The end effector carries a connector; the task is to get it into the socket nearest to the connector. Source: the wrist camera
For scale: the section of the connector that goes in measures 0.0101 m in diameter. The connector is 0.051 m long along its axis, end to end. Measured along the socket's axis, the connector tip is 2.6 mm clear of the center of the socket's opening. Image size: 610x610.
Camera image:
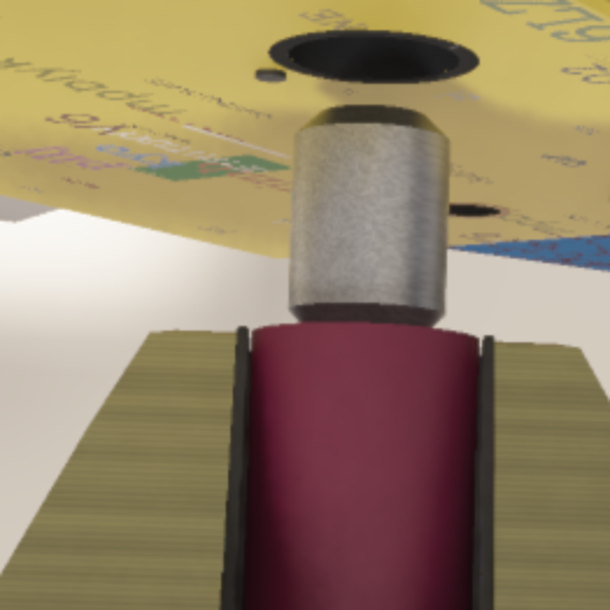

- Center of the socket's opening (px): (374, 57)
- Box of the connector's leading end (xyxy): [318, 104, 427, 129]
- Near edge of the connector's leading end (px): (373, 104)
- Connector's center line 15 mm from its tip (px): (365, 352)
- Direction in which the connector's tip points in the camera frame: [0.03, -1.00, 0.01]
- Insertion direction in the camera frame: [0.03, -1.00, 0.01]
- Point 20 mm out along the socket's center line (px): (363, 383)
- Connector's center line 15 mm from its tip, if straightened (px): (365, 352)
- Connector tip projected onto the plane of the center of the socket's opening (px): (374, 76)
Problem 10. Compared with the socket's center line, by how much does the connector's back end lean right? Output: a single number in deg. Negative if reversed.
0
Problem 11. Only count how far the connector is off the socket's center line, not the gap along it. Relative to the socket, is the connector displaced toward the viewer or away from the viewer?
Away from the viewer
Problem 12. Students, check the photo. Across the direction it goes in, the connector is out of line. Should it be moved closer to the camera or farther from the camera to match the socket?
Closer
